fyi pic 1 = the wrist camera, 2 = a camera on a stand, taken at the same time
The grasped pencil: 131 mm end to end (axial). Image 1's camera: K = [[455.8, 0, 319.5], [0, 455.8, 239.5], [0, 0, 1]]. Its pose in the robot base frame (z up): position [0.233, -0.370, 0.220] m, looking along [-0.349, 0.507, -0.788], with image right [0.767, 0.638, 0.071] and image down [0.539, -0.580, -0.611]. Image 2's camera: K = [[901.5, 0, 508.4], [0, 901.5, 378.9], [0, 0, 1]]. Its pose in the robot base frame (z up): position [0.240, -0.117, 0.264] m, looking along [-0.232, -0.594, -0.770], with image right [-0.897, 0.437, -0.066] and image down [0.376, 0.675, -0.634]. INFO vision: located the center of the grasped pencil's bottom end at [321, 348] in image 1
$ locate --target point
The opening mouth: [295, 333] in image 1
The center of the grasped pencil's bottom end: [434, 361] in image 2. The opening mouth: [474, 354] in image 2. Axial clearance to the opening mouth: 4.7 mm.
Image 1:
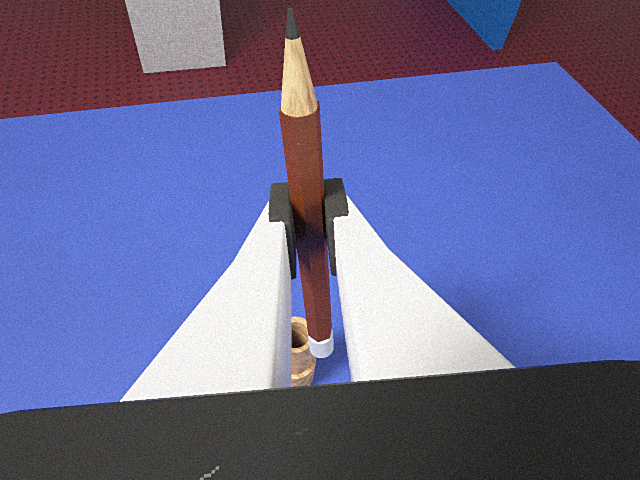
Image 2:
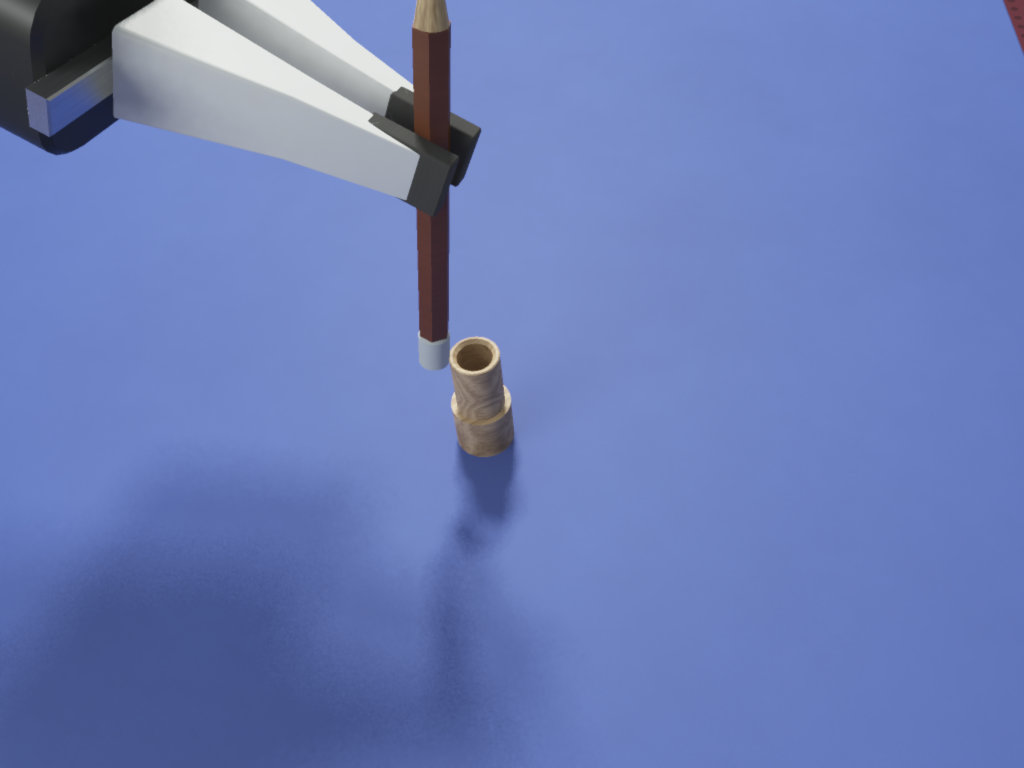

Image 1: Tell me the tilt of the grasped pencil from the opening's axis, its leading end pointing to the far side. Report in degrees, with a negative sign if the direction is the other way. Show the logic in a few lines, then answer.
Leading end at [321, 348]
50 mm back along its center line: [314, 271]
If it were straight, that would be at [333, 281]
The difference has a component of 8.6 px to the far side
At about 2.61 px/mm, that's 8.6 / 2.61 = 3.3 mm
Its top leans asin(3.3 / 50) = 4° that way, so its leading end points to the near side
Answer: -4
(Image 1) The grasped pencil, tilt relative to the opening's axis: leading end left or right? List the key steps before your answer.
Leading end at [321, 348]
50 mm back along its center line: [314, 271]
If it were straight, that would be at [333, 281]
The difference has a component of 19.6 px left
At about 3.12 px/mm, that's 19.6 / 3.12 = 6.3 mm
Its top leans asin(6.3 / 50) = 7° that way, so its leading end points right
Answer: Right
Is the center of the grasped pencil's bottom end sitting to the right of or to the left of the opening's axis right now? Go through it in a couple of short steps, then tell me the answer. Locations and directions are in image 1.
Leading end at [321, 348], opening at [295, 333]
Gap along the axis ≈ 4.7 mm
Pushed straight in, it lands at [320, 353]
Its miss has a component of 27.5 px right
Scale that way ≈ 2.39 px/mm
Offset = 27.5 / 2.39 = 11.5 mm
Answer: Right
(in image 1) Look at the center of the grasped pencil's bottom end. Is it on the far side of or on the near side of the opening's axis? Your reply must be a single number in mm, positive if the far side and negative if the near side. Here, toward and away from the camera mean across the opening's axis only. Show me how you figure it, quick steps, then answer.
Image 1: leading end at [321, 348], opening at [295, 333]
Image 2: leading end at [434, 361], opening at [474, 354]
Let g be the gap along the axis, d the offset away from image 1's camera, and s the offset to the right in image 1
s ≈ 11.5 mm
In image 1 it looks -5.2 mm out along the axis: 0.44 g + 0.9 d - 0.06 s = -5.2
In image 2 it looks -0.4 mm out along the axis: 0.66 g - 0.45 d - 0.6 s = -0.4
Solving: g = 4.8 mm, d = -7.4 mm
Answer: -7.4
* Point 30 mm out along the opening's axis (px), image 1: [297, 297]
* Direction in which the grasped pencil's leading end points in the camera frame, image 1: [0.05, 0.67, 0.74]
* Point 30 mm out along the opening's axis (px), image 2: [464, 289]
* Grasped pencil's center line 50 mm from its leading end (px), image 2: [433, 235]
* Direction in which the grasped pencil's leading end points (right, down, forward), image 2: [-0.05, 0.69, 0.72]
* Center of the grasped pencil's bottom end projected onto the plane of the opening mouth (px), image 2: [436, 371]
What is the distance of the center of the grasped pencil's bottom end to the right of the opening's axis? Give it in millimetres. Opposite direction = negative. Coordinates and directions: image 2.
-13.0
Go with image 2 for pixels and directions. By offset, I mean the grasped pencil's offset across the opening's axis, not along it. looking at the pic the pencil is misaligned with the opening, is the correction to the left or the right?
to the right
